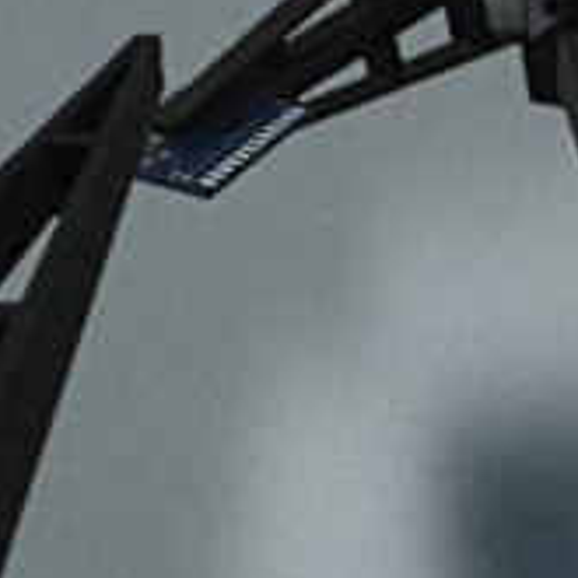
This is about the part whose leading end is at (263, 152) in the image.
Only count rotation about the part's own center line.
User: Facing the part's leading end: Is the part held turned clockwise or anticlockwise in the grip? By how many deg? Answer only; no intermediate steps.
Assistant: 5.3° anticlockwise
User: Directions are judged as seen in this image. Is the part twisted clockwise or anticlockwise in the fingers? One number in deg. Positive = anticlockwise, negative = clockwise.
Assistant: +5.3
